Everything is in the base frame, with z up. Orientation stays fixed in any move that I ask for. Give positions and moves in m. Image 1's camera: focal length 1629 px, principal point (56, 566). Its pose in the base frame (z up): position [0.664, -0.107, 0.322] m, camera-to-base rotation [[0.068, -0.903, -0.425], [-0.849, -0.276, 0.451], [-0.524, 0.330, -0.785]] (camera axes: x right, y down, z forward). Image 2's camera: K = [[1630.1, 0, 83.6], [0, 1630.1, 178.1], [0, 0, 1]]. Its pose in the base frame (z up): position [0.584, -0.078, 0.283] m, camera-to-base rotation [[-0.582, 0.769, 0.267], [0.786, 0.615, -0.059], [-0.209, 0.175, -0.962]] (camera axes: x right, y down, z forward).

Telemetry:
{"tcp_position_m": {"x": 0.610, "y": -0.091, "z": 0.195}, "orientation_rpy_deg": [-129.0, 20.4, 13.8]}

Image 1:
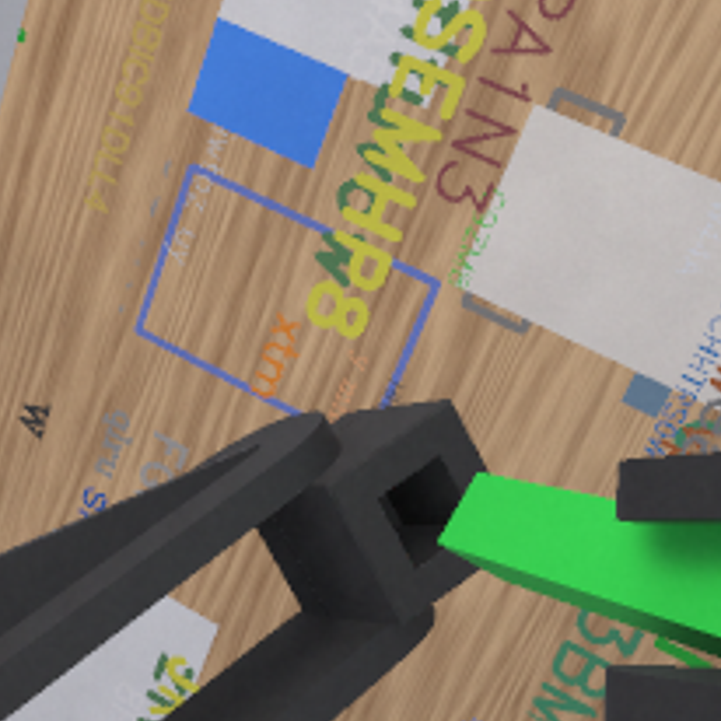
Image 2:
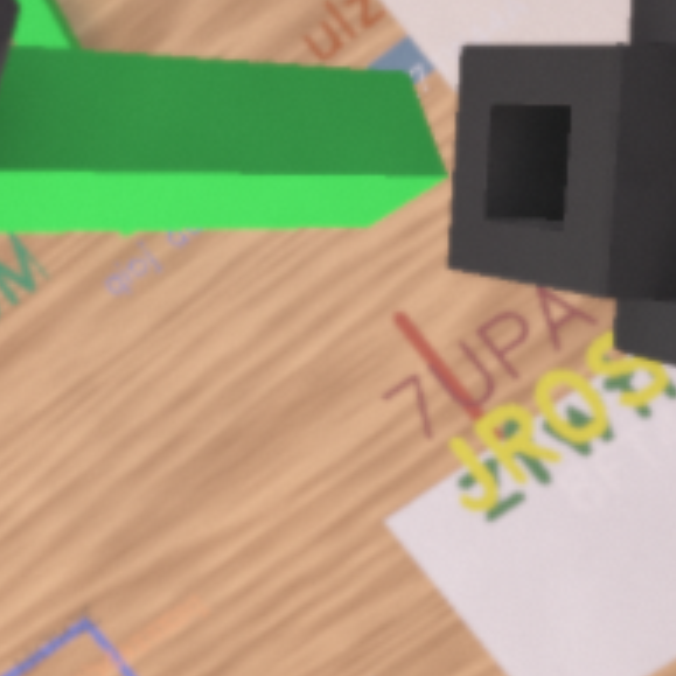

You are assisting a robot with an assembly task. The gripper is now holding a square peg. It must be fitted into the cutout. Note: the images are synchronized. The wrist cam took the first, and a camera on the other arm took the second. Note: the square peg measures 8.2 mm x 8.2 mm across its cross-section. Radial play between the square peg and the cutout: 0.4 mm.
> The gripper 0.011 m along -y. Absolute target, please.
{"x": 0.610, "y": -0.102, "z": 0.195}
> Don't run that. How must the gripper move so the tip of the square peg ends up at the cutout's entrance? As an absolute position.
{"x": 0.606, "y": -0.082, "z": 0.186}
